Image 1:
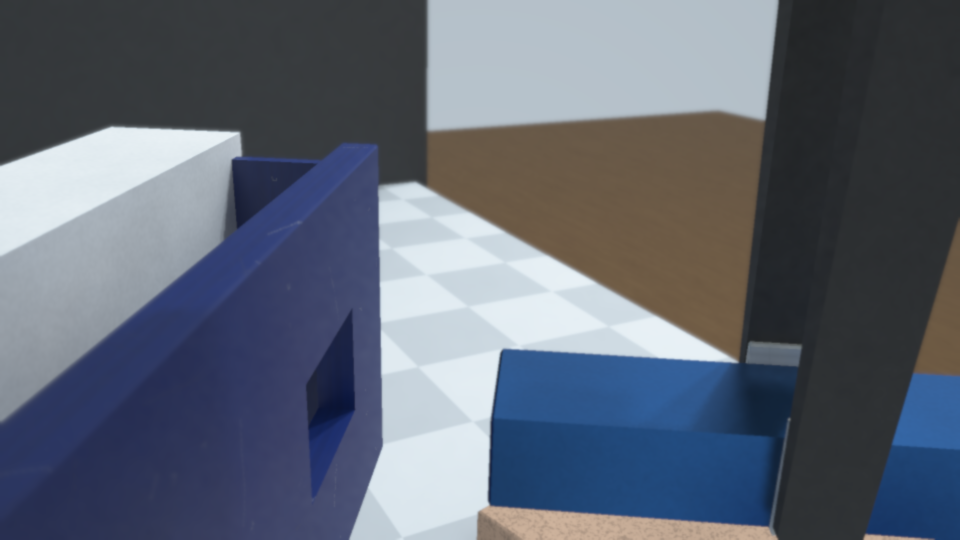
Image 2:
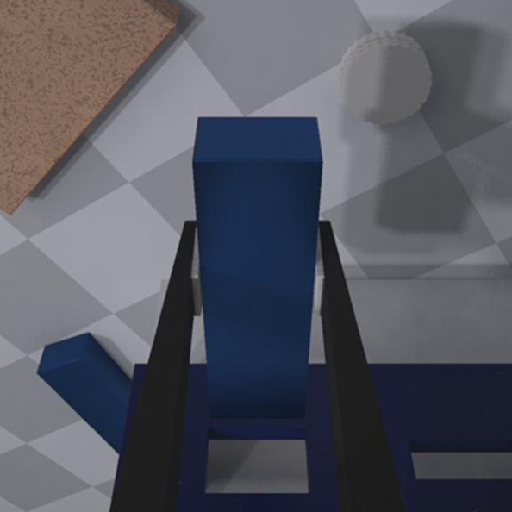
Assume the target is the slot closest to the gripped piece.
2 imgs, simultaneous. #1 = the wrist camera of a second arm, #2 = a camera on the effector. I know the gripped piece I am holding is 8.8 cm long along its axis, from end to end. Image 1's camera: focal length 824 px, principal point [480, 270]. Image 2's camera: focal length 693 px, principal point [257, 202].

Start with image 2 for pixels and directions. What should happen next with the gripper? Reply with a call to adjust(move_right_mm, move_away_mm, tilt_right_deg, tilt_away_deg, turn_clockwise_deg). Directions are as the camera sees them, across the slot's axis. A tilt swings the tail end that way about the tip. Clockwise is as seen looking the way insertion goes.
adjust(-0.2, -2.4, 0, 0, 0)
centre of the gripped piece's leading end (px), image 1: [494, 422]
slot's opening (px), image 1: [333, 399]
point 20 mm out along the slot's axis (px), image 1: [444, 406]
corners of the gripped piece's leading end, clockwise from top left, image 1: [499, 352], [497, 424], [487, 501], [490, 419]
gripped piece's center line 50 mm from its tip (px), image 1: [781, 441]
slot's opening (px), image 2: [256, 458]
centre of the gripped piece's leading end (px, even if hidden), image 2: [257, 394]
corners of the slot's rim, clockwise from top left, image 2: [207, 426], [306, 426], [310, 492], [203, 492]
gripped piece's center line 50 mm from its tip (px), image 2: [257, 268]
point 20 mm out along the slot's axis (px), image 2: [256, 420]
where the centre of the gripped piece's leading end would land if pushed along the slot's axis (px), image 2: [257, 451]
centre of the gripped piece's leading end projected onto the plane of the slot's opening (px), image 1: [333, 411]
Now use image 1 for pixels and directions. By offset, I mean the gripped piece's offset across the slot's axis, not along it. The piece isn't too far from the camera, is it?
Yes, it is.
